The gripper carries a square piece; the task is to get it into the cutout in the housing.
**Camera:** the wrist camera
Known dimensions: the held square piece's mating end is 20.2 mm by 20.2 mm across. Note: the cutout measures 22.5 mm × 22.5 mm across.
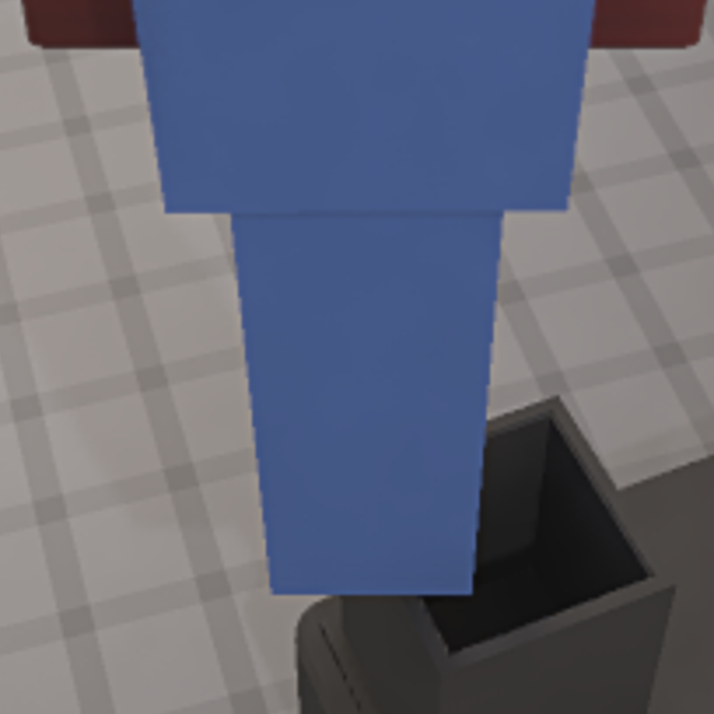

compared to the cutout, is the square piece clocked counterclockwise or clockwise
clockwise
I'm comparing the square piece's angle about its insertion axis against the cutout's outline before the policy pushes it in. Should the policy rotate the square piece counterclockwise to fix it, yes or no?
Yes.
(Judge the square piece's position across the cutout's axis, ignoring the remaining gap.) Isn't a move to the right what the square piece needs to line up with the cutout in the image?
Yes
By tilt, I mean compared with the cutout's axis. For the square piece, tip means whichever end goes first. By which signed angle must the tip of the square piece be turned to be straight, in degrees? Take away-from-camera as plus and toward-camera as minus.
-5°
